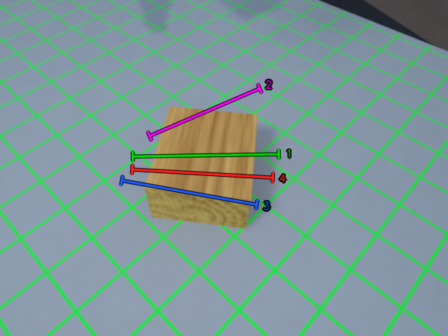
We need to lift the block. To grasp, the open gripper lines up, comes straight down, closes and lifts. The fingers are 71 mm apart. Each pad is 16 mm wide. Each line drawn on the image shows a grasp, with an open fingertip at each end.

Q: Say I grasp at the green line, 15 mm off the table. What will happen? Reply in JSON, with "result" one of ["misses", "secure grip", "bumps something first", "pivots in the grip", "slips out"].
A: {"result": "secure grip"}
